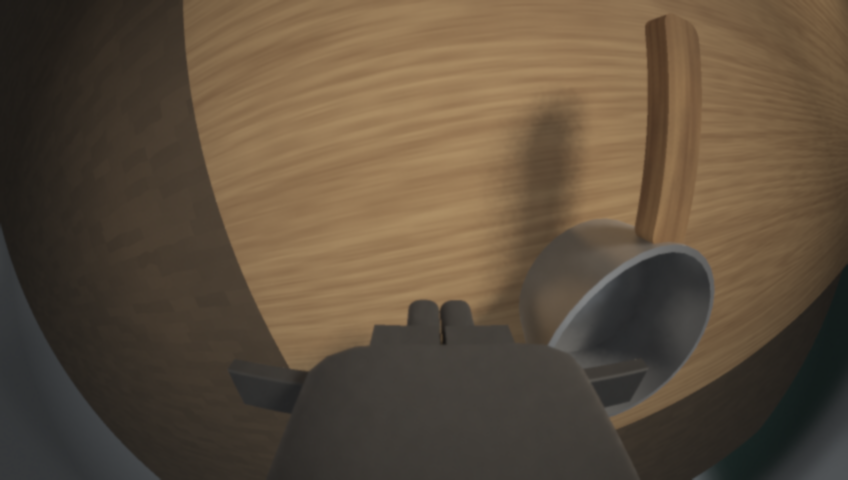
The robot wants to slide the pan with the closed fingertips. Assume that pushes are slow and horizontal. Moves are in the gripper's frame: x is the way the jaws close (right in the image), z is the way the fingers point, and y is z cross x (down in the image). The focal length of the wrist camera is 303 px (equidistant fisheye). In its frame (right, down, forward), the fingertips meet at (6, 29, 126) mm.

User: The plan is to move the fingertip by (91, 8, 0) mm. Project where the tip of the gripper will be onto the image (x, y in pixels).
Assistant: (616, 314)

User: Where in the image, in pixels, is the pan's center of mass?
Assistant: (610, 302)

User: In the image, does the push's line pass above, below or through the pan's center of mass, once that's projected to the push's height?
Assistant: Through it

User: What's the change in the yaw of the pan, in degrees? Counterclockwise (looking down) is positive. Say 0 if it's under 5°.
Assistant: 0

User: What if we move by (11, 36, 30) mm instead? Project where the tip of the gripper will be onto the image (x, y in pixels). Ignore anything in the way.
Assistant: (454, 331)

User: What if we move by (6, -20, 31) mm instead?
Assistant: (450, 239)
